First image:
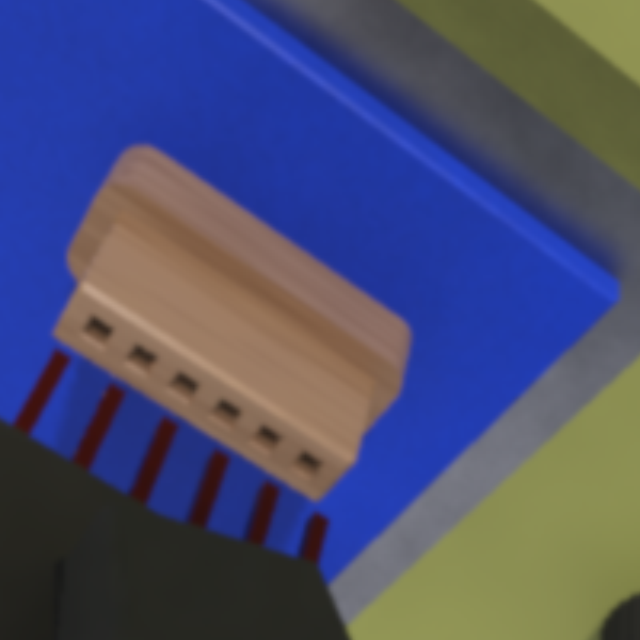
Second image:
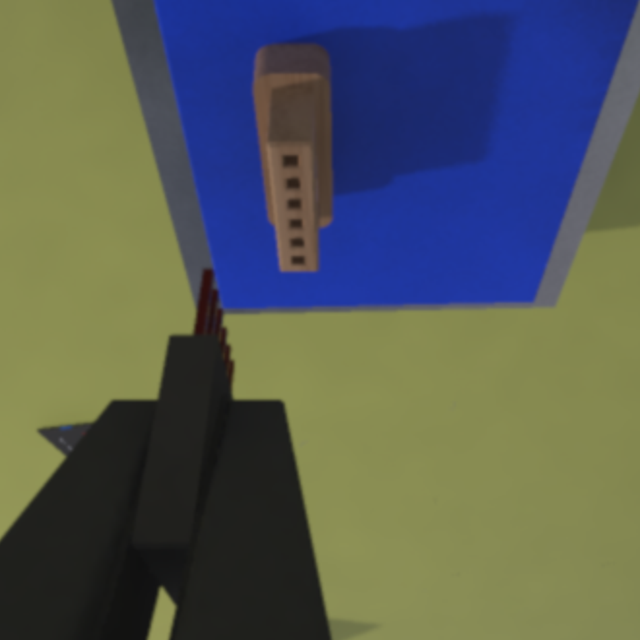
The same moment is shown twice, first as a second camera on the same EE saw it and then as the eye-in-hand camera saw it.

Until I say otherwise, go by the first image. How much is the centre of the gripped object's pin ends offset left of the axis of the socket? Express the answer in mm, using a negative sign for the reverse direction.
-0.3
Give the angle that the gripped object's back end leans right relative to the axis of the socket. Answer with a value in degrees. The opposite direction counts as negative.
0
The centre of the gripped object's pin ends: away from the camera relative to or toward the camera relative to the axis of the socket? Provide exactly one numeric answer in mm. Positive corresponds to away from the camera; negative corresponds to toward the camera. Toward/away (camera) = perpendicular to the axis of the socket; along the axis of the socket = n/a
-8.3
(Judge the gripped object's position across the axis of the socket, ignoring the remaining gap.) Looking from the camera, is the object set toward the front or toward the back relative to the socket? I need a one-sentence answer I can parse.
It is set toward the front.
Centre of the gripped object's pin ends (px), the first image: (193, 442)
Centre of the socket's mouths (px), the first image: (205, 401)
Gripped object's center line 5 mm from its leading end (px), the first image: (172, 495)
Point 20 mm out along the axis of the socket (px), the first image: (127, 594)
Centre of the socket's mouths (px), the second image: (295, 215)
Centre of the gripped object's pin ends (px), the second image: (220, 320)
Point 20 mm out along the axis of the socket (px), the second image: (292, 352)
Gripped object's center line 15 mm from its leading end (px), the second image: (204, 444)
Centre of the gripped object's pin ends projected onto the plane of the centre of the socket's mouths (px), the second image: (230, 224)
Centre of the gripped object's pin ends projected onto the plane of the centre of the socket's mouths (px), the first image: (247, 306)
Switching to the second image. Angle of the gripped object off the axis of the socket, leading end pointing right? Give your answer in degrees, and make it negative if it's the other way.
1
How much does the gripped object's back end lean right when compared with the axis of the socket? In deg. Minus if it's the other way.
-1
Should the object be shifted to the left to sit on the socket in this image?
No
